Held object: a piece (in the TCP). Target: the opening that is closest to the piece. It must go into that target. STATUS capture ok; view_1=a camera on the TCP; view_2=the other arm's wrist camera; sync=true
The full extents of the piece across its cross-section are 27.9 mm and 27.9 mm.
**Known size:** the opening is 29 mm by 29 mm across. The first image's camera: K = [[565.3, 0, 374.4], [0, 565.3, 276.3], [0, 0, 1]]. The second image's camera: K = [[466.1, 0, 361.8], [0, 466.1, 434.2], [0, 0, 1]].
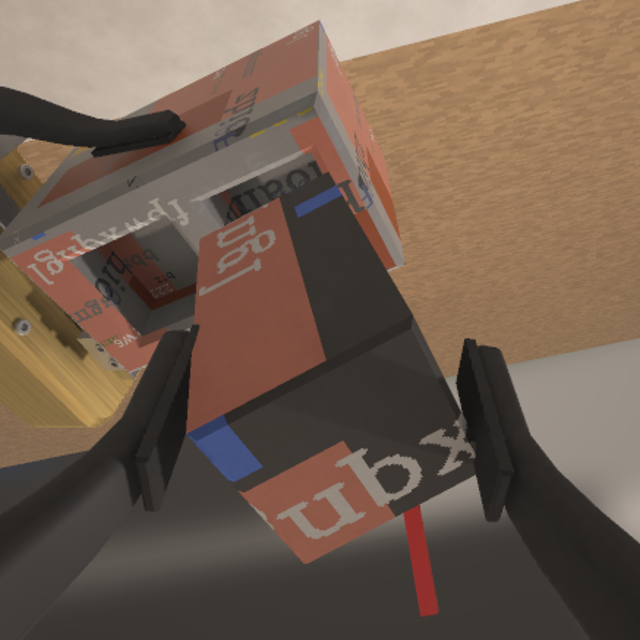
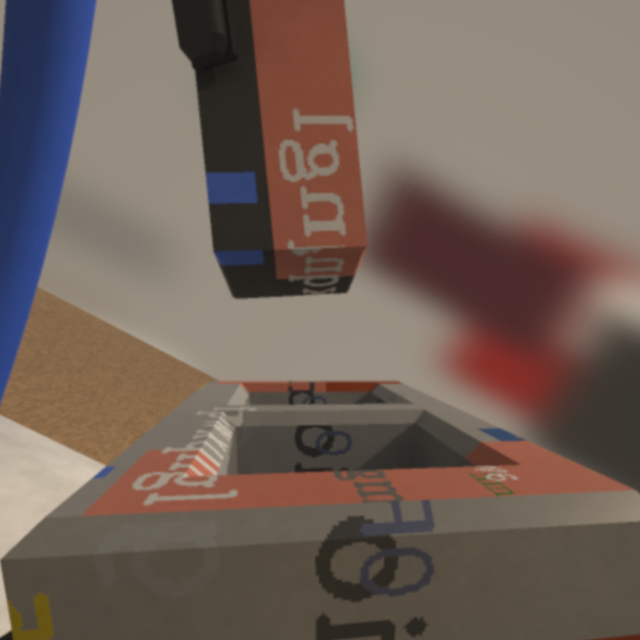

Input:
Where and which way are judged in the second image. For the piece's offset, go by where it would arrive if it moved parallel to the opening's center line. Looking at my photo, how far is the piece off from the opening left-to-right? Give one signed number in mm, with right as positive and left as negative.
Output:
-4.8 mm

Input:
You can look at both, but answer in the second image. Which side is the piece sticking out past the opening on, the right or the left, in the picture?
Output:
left

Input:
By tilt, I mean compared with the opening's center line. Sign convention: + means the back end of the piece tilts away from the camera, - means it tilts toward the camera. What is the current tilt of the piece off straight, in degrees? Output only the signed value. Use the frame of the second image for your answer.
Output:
+12

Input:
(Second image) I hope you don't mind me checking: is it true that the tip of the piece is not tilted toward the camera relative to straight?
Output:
No

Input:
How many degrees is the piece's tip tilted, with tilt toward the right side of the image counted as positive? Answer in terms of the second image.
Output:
5°

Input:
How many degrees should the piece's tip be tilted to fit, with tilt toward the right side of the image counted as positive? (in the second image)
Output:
-5°

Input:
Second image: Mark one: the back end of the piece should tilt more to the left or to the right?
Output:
right

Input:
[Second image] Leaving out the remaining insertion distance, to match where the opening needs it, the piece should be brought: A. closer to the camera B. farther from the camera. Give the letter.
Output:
A
